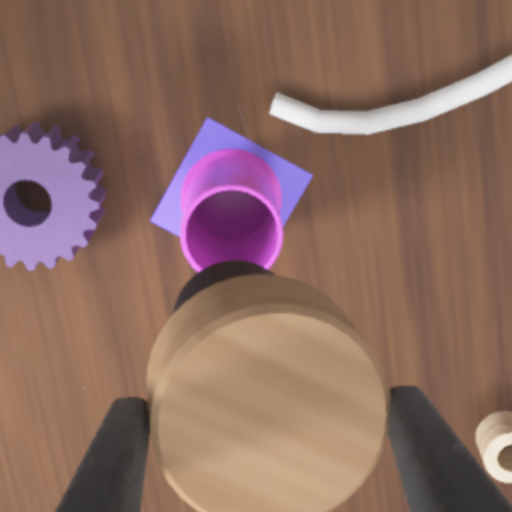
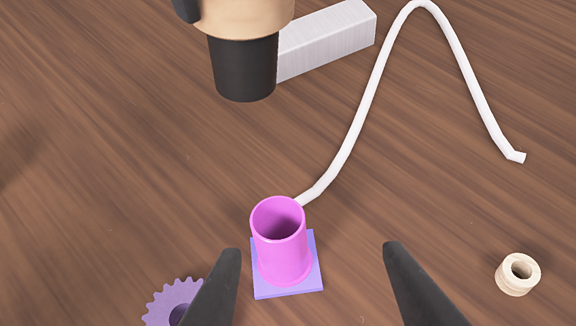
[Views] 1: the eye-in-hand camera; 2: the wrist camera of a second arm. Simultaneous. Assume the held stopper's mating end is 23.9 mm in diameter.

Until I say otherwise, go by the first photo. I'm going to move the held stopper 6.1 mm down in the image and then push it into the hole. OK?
Not yet. Swing the held stopper's rear end 7° left, pivoting on its tip. Then make that move, and slide it straight in.
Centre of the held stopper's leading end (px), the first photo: x=233, y=318
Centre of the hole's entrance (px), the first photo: x=231, y=235
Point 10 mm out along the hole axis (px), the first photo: x=231, y=245
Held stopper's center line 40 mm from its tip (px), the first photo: x=269, y=412
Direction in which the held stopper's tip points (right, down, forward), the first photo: [-0.11, -0.24, 0.97]
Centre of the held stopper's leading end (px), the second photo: x=245, y=83
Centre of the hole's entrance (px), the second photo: x=277, y=218
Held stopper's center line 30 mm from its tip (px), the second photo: x=241, y=6
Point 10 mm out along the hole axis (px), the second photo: x=275, y=206
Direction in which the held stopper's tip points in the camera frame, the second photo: [-0.02, 0.69, 0.72]
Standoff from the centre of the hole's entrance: 82.1 mm
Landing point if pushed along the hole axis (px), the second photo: x=270, y=209
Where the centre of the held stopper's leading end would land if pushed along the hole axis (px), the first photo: x=231, y=212
